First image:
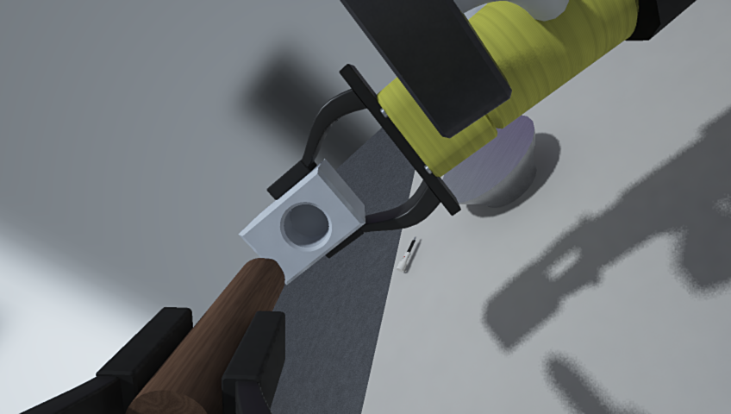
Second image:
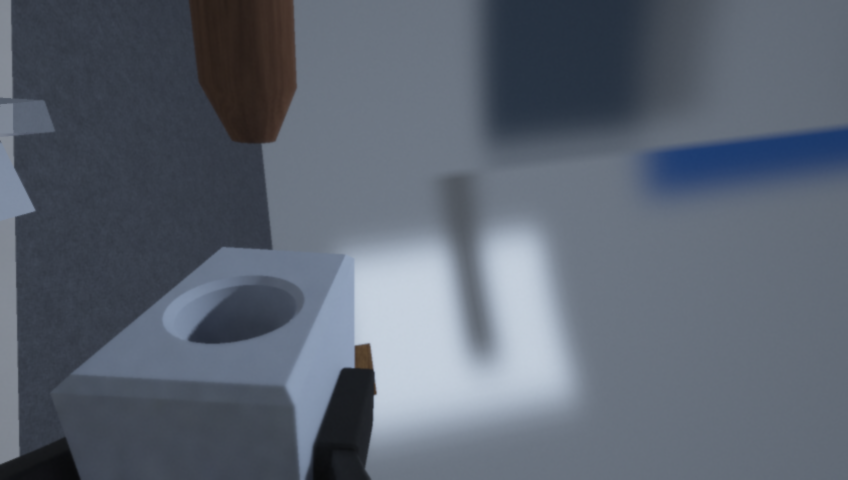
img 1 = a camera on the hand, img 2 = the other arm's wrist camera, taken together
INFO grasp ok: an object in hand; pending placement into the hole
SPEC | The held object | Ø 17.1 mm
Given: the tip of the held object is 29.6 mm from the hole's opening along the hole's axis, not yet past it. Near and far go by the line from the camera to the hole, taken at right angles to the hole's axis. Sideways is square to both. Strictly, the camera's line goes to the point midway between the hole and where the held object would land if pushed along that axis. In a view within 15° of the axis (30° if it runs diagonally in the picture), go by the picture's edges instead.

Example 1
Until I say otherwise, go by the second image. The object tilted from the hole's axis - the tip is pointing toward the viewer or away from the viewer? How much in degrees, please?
Toward, 0.3 degrees
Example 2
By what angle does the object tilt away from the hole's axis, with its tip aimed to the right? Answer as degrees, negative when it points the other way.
-0.8
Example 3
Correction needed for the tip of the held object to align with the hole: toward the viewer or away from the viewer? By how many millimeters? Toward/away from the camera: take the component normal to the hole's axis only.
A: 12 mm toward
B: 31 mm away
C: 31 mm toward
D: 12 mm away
A
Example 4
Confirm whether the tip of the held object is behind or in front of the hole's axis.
Behind
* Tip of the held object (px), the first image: [269, 267]
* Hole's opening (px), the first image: [306, 227]
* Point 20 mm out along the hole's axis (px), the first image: [299, 241]
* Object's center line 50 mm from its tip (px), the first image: [221, 344]
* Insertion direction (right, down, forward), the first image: [-0.02, -0.24, 0.97]
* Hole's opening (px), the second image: [237, 304]
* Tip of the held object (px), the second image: [254, 140]
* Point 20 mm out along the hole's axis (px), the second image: [225, 206]
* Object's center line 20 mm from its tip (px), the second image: [245, 27]
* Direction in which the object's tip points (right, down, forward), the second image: [-0.07, 0.93, 0.36]
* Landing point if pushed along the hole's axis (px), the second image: [266, 273]
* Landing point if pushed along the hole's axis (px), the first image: [284, 242]
